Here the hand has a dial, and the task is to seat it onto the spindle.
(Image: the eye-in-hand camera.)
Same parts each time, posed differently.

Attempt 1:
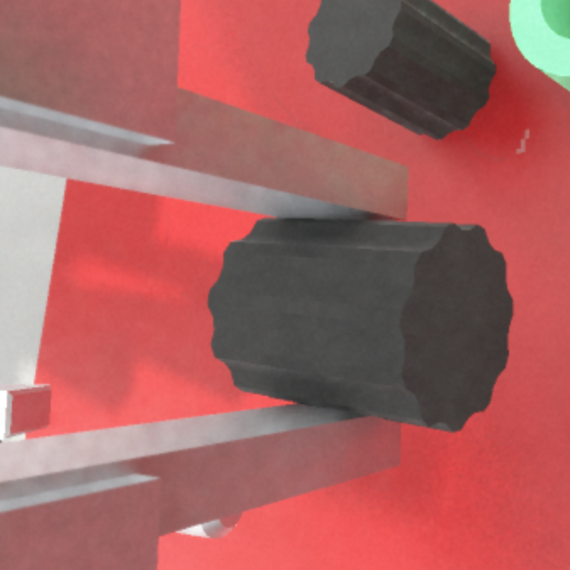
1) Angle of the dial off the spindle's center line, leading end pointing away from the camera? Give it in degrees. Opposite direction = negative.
7

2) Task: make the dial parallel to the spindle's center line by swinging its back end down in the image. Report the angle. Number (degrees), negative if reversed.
-5

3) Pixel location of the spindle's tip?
(231, 506)

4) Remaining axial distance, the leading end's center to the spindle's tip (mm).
3 mm

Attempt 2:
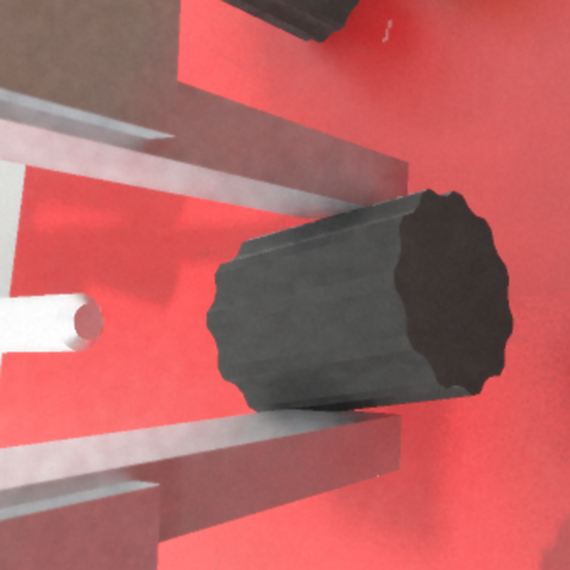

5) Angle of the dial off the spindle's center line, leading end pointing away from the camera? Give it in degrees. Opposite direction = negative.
6

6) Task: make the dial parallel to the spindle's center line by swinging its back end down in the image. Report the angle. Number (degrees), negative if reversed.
7

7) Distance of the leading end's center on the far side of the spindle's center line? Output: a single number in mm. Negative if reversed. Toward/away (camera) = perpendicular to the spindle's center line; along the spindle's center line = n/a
1

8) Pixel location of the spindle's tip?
(88, 321)

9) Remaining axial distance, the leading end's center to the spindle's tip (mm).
27 mm

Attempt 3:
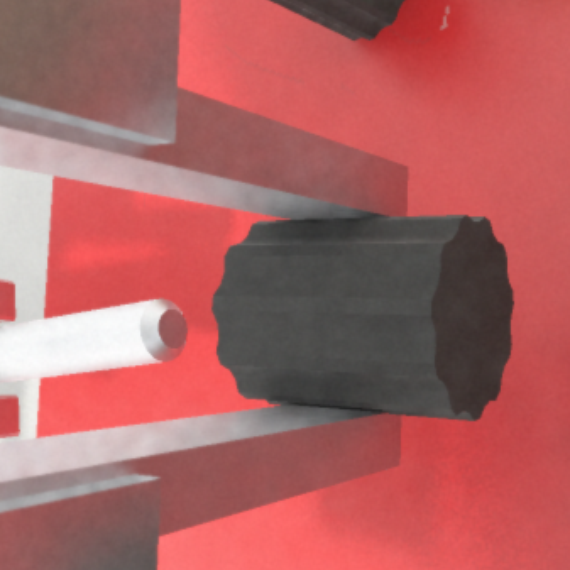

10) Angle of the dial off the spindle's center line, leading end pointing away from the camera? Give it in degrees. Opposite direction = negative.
-2

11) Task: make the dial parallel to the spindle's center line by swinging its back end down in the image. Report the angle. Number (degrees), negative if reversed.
-8

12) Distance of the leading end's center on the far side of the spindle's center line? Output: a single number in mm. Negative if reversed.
2

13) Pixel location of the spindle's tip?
(173, 328)

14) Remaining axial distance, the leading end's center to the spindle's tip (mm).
12 mm

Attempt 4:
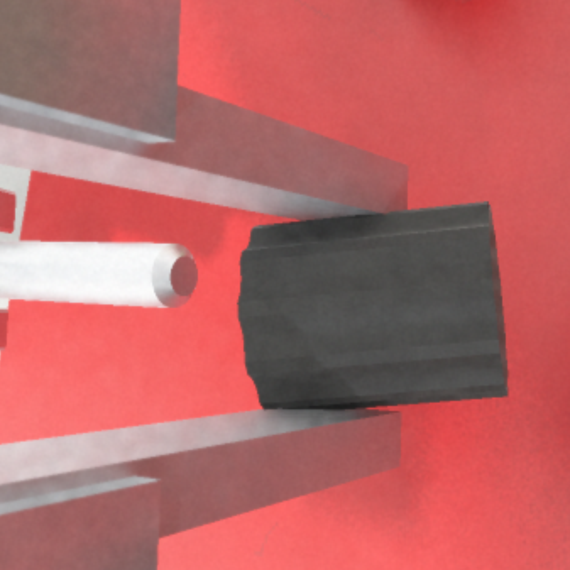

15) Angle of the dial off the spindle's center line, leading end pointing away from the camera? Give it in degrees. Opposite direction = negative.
-19

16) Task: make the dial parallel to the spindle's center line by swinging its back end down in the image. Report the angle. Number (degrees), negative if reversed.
8

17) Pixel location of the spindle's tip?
(184, 276)

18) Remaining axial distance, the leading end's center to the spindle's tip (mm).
11 mm

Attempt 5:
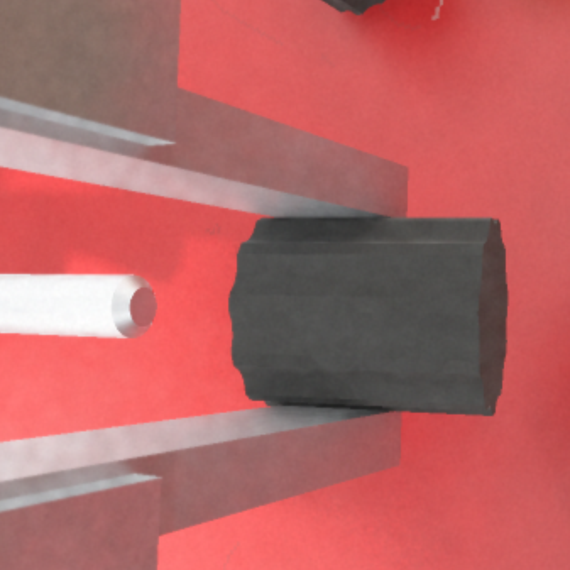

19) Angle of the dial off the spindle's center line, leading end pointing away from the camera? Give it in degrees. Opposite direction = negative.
-11

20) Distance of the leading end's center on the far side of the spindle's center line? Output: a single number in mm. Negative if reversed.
0

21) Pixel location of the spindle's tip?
(143, 307)

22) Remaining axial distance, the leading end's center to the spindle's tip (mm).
16 mm

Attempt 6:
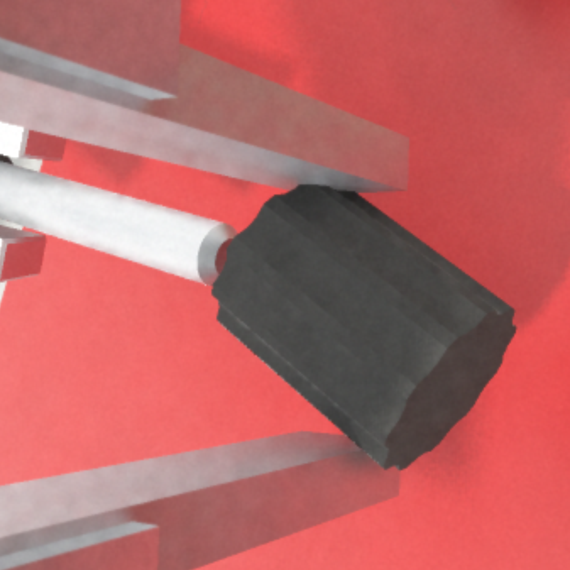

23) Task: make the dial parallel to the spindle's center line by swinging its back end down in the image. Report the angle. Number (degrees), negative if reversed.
-20

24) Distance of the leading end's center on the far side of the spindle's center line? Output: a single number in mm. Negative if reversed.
0

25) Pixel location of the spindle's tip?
(228, 257)

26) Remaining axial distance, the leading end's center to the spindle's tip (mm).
7 mm
